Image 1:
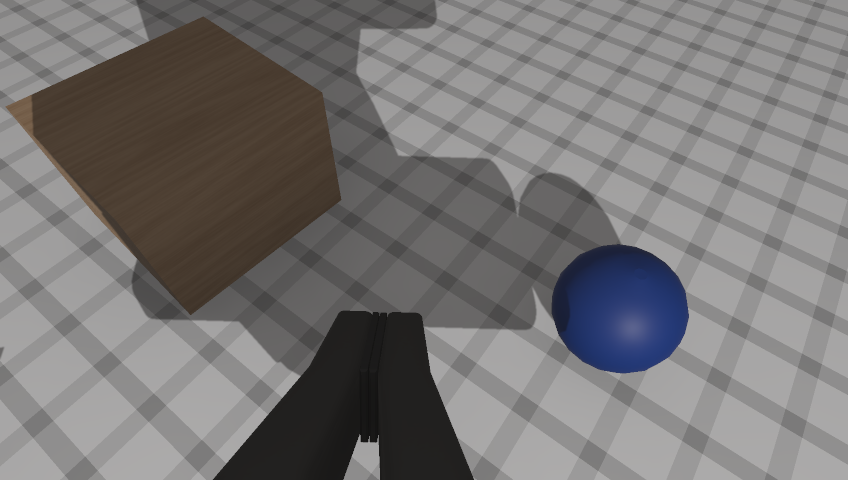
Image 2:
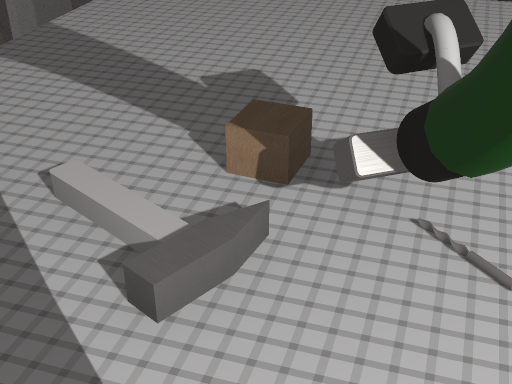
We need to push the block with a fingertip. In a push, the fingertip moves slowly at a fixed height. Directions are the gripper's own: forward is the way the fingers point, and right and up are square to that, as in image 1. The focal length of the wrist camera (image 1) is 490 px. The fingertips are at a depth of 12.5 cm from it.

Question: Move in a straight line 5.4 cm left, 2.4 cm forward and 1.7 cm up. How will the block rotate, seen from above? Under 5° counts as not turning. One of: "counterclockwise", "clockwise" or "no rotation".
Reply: clockwise

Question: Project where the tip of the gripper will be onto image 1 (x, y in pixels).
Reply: [200, 243]

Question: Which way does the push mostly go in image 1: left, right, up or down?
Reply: left

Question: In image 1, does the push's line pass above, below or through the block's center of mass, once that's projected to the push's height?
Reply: Below it

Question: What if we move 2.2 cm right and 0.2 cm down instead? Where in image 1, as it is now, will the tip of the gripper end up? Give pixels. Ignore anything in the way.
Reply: [466, 351]

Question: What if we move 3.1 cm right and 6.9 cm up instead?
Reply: [529, 59]
